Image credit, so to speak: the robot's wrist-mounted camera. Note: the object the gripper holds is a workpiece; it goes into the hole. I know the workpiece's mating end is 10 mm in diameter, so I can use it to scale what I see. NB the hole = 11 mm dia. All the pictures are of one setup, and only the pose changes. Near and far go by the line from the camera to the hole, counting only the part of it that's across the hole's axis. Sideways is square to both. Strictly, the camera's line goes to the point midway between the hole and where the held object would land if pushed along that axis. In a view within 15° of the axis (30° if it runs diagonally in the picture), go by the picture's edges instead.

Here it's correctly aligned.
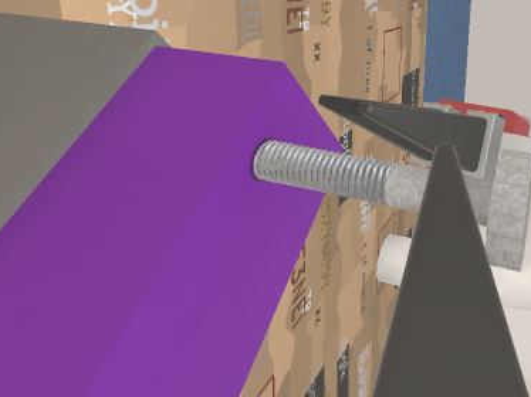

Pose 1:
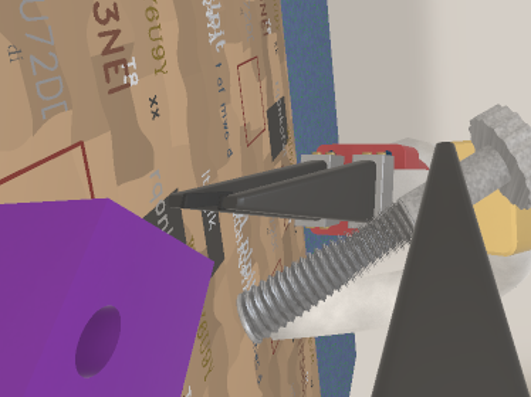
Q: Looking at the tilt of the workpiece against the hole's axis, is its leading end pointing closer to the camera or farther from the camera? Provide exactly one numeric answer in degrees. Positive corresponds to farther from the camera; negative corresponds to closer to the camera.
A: -3
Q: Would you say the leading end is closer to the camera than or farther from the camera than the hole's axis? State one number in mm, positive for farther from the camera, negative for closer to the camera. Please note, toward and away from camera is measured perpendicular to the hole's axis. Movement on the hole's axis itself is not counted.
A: +1.2
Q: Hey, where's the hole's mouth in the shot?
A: (99, 340)

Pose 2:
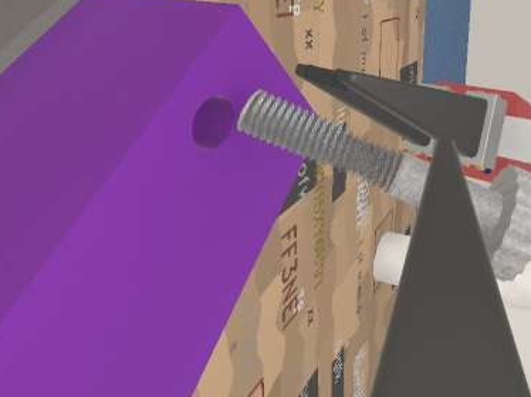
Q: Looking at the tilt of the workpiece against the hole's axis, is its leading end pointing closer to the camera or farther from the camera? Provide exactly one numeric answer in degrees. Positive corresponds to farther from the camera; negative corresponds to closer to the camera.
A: -23
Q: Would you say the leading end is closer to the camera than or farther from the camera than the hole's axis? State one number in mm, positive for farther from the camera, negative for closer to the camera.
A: +5.2
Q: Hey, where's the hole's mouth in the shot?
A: (214, 122)

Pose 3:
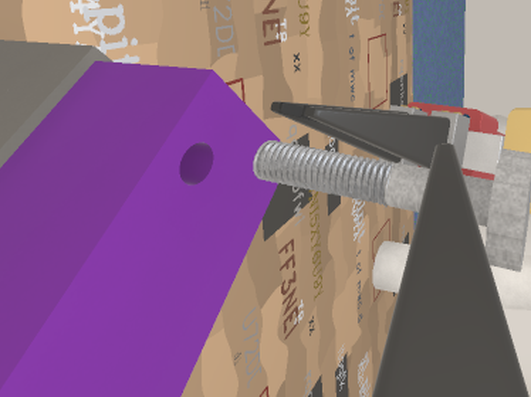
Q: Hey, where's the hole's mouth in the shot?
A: (197, 163)

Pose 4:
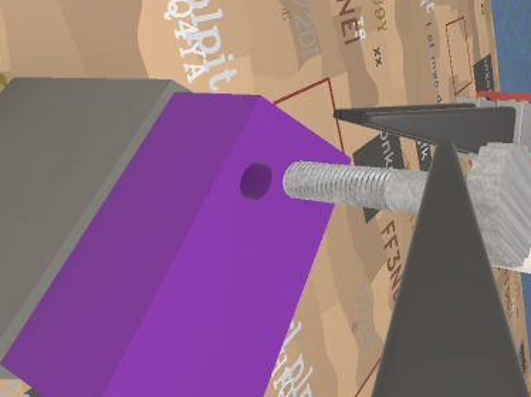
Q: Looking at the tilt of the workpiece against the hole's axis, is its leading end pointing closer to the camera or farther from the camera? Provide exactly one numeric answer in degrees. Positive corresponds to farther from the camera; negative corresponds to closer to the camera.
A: +3
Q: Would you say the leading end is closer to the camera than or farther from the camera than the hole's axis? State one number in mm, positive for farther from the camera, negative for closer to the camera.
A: +0.4
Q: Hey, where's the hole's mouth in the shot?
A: (256, 180)

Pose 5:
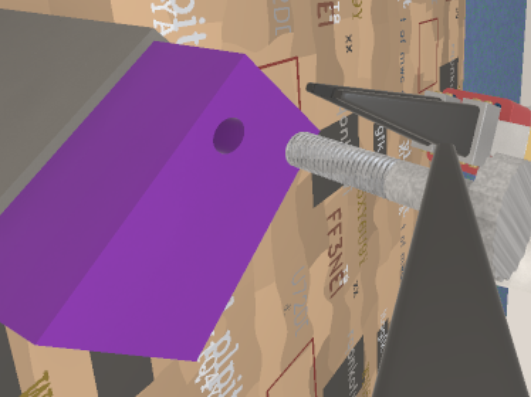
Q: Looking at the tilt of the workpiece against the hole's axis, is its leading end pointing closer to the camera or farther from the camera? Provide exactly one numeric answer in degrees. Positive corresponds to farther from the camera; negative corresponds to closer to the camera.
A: +8
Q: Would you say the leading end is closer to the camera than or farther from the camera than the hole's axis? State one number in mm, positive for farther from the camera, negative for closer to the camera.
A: +1.1
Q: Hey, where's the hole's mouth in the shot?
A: (229, 135)

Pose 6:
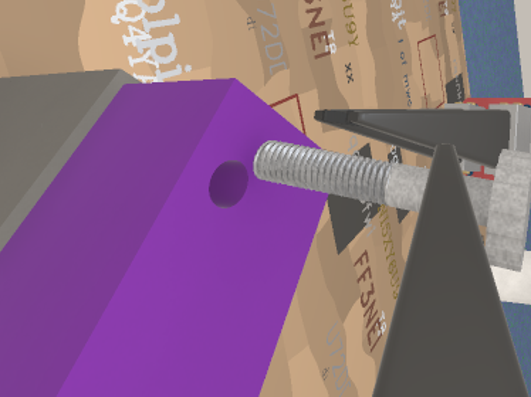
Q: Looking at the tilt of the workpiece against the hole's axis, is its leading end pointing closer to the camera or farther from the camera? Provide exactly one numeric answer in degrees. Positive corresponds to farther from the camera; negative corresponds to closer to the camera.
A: -10
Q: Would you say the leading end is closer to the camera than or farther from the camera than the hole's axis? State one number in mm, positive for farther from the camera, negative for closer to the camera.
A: +7.2
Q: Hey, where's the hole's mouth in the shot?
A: (229, 183)

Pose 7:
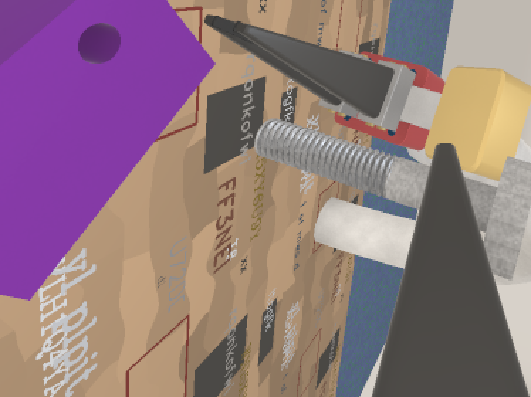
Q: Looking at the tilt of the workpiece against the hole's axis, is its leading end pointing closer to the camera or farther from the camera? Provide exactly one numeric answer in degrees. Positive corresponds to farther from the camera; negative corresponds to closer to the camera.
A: +1
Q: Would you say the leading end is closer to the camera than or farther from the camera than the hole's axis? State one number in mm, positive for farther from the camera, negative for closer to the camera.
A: +9.0
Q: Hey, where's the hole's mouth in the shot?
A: (100, 43)
